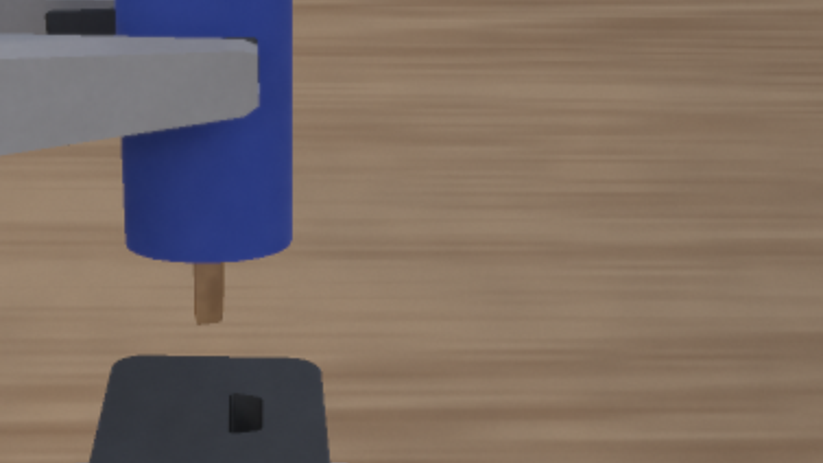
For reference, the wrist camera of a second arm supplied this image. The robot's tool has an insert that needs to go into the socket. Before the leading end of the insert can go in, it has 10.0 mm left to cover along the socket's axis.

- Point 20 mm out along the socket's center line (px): (249, 202)
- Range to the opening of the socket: 14.2 cm
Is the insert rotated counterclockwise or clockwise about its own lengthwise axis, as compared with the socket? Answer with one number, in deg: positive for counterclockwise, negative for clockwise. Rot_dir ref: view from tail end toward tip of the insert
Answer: 0
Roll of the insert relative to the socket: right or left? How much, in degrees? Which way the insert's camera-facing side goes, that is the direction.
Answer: 0 degrees
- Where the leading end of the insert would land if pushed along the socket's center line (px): (209, 412)
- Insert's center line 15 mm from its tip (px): (207, 144)
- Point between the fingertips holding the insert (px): (257, 49)
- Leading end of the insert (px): (210, 310)
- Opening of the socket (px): (245, 413)
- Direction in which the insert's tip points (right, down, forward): [0.02, 0.90, 0.43]
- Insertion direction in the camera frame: [-0.01, 0.89, 0.45]
